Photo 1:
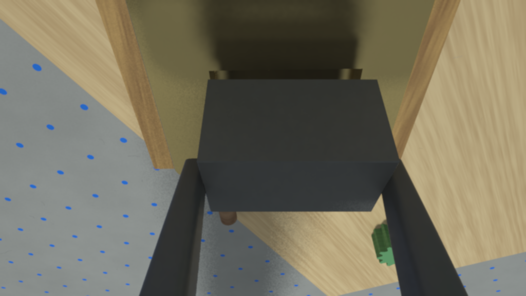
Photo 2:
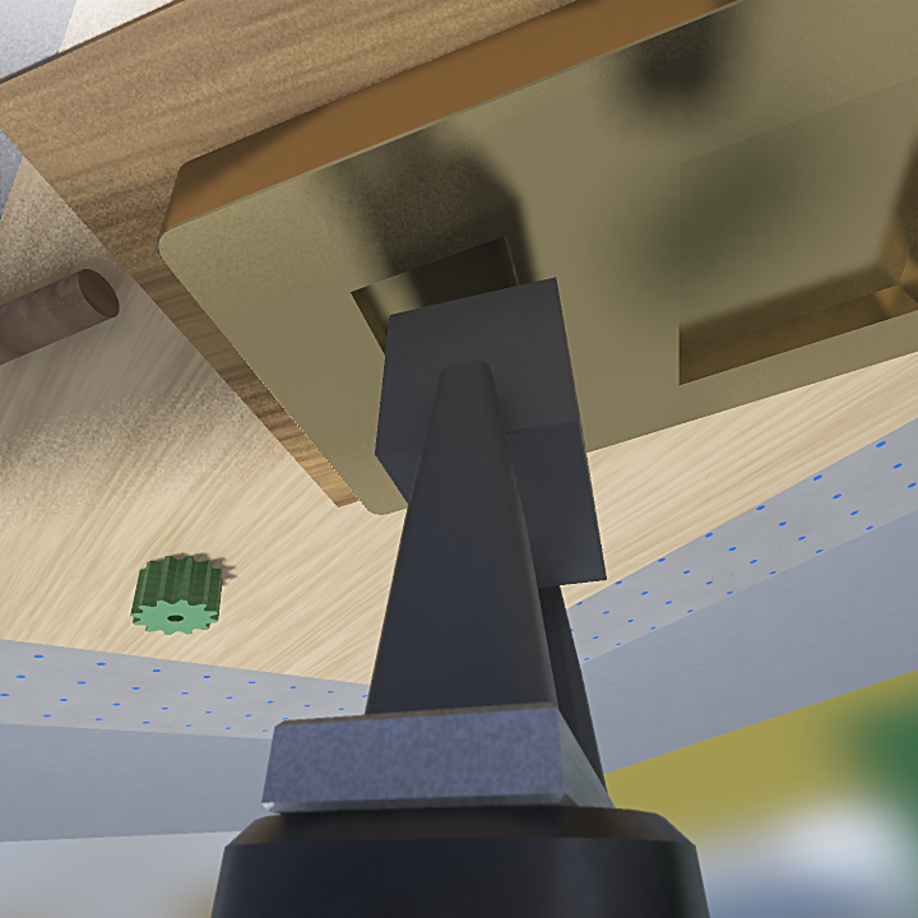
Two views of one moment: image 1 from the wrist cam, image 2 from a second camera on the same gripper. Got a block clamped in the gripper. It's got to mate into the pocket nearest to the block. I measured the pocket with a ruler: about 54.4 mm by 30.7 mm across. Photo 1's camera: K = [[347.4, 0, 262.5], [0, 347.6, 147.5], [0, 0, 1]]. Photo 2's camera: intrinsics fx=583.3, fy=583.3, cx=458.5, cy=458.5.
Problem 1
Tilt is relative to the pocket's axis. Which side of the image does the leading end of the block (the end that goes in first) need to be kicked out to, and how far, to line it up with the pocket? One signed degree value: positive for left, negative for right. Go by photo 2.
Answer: 9°

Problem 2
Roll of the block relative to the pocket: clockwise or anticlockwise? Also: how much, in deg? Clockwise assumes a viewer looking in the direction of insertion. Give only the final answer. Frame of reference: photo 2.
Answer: 1° clockwise
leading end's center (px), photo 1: (289, 110)
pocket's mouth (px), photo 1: (284, 104)
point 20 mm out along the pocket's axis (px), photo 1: (286, 140)
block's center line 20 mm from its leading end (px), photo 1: (292, 157)
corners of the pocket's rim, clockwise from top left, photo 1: (208, 70), (362, 68), (349, 133), (218, 134)
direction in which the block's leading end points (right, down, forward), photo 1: [0.00, -0.81, 0.59]
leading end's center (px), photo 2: (502, 396)
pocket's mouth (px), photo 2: (467, 365)
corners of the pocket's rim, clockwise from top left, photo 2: (350, 292), (506, 235), (554, 420), (440, 456)
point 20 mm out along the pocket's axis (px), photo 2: (484, 433)
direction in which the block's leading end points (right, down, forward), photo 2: [0.00, -0.81, 0.59]
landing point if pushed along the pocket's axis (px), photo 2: (492, 361)
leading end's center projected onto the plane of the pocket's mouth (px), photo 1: (288, 92)

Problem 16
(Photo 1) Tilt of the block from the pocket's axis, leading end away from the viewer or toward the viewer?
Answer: toward

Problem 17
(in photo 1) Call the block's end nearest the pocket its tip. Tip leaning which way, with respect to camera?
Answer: Toward the camera.

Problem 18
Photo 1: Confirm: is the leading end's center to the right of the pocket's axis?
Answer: yes

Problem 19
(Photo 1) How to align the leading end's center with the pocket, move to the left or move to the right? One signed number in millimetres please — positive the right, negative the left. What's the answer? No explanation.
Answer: -1.7

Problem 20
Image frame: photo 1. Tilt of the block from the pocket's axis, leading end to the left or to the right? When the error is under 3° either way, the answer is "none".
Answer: none
